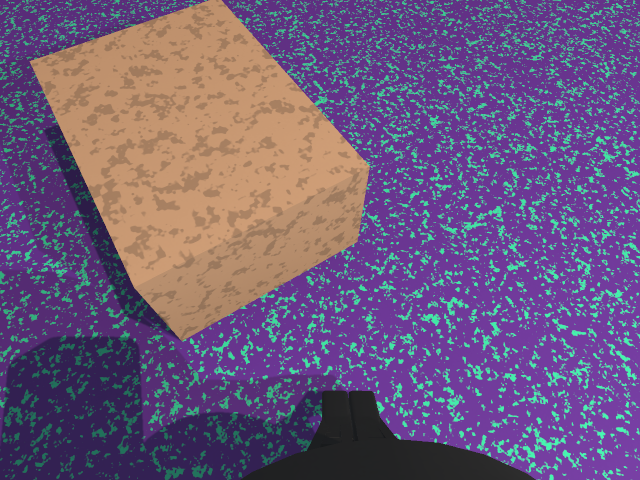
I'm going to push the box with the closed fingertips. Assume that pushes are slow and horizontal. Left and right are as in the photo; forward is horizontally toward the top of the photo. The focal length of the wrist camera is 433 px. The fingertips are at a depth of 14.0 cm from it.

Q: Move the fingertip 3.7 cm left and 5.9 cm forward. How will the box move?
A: It slides along with almost no turn.

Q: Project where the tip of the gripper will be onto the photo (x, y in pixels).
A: (248, 244)

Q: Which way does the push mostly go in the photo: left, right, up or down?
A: up

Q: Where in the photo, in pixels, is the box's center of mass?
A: (201, 156)
